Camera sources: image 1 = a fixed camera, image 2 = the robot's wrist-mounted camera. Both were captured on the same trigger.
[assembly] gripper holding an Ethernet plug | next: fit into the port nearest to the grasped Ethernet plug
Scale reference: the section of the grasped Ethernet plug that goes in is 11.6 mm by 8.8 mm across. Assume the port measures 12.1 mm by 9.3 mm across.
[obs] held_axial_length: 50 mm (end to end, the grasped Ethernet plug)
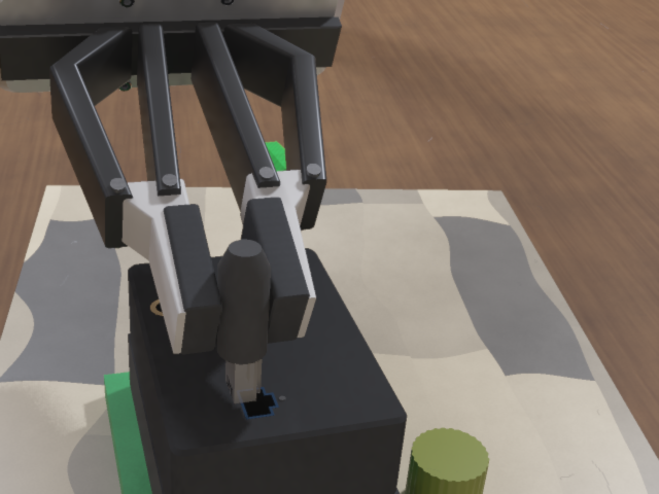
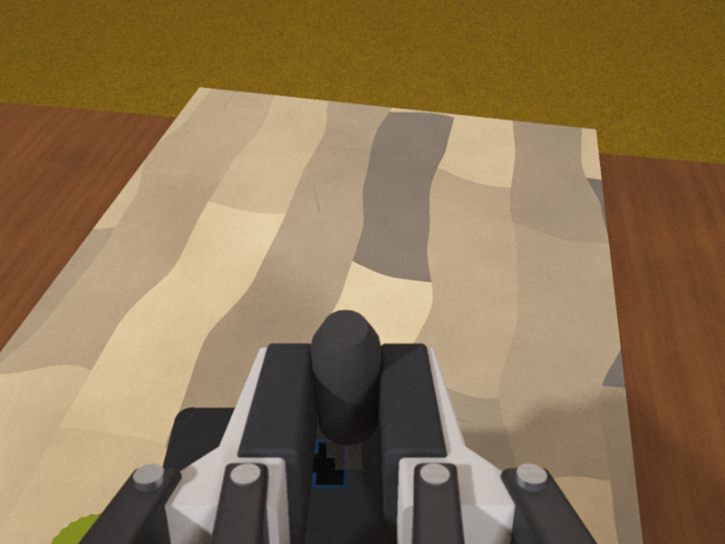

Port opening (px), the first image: [255, 402]
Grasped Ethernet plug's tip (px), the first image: [240, 390]
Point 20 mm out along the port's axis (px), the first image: [257, 349]
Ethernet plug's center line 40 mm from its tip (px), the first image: [244, 277]
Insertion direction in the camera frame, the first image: [-0.07, 0.86, 0.50]
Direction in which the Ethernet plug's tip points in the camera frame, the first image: [-0.07, 0.86, 0.50]
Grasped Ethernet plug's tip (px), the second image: [349, 448]
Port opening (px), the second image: [330, 463]
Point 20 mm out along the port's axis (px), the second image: [327, 423]
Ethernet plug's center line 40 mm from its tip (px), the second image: [346, 356]
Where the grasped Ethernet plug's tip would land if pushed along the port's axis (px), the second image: [349, 460]
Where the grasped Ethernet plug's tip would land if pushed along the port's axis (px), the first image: [239, 406]
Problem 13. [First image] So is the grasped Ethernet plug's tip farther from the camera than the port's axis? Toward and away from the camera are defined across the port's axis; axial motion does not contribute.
No
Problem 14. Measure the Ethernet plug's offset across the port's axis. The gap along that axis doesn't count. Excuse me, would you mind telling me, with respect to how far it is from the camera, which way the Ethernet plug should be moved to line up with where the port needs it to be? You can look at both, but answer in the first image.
Farther from the camera
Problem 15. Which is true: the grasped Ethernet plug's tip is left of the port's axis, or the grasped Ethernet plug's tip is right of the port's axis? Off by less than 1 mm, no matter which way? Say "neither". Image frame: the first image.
Left
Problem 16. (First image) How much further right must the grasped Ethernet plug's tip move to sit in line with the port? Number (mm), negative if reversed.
5
